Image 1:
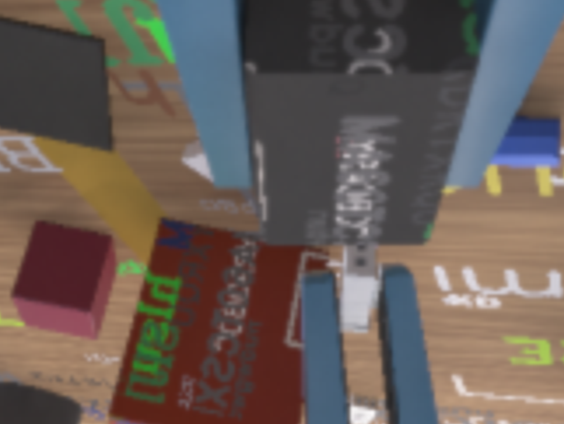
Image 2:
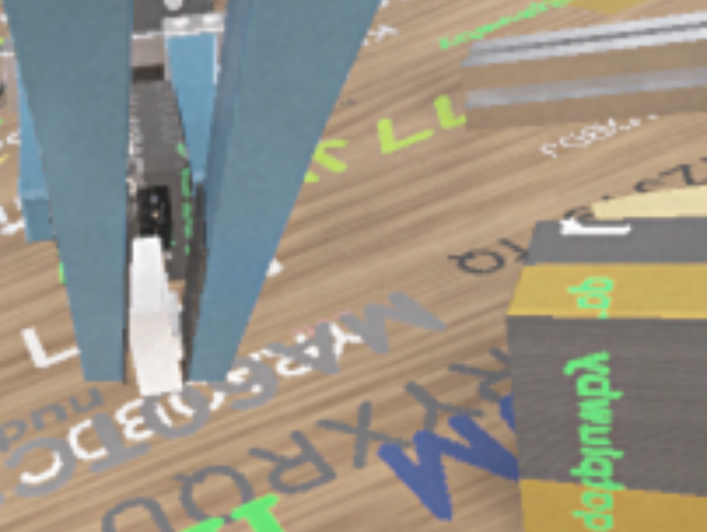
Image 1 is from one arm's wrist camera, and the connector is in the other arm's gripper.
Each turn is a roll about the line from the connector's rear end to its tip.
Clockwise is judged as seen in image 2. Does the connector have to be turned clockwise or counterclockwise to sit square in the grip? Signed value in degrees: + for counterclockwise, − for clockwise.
-11
